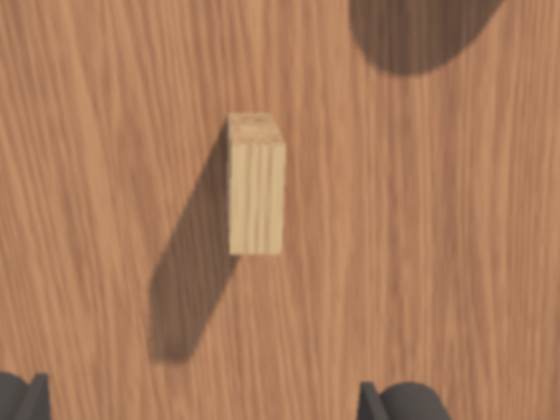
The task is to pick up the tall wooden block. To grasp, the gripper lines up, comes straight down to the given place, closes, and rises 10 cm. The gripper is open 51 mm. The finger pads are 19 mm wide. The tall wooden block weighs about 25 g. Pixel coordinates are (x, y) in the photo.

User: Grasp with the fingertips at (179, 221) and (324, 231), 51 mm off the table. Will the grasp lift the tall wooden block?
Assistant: Yes.
